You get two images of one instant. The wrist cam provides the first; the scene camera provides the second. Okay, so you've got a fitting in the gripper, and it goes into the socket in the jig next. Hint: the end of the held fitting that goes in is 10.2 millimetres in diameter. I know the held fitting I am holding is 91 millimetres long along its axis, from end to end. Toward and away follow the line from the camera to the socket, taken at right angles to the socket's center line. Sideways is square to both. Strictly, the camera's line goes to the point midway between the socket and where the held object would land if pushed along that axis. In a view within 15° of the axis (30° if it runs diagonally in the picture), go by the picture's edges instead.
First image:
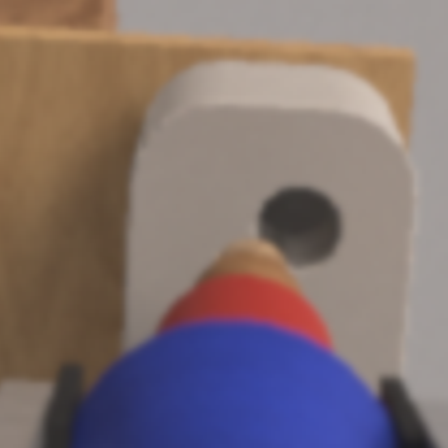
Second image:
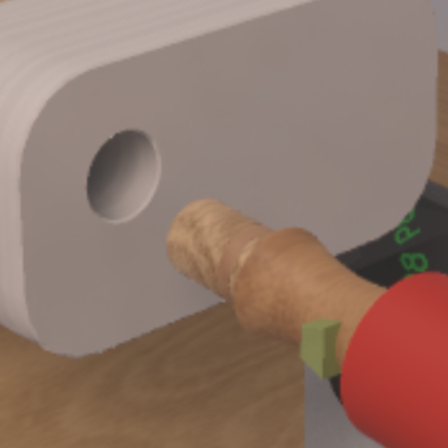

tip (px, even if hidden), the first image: [249, 276]
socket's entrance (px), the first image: [298, 228]
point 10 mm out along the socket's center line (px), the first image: [301, 252]
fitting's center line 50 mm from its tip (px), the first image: [238, 406]
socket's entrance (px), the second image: [124, 176]
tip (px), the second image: [197, 235]
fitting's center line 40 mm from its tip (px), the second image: [425, 365]
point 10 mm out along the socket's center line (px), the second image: [177, 199]
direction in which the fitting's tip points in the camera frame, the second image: [-0.53, -0.27, 0.81]
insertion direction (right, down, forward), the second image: [-0.60, -0.22, 0.77]
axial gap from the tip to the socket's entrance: 9 mm
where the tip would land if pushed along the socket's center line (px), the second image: [150, 214]
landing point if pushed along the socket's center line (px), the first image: [249, 254]
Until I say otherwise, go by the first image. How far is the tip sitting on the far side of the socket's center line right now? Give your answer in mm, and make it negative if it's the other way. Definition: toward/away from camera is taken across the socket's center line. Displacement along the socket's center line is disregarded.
3
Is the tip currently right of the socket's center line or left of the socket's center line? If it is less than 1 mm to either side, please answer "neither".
left
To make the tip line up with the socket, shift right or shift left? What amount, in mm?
right, 7 mm
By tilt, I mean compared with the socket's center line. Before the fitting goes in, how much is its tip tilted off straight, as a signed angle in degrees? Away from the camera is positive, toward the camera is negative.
+5°
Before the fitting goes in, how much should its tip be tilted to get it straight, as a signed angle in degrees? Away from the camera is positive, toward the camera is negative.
-5°
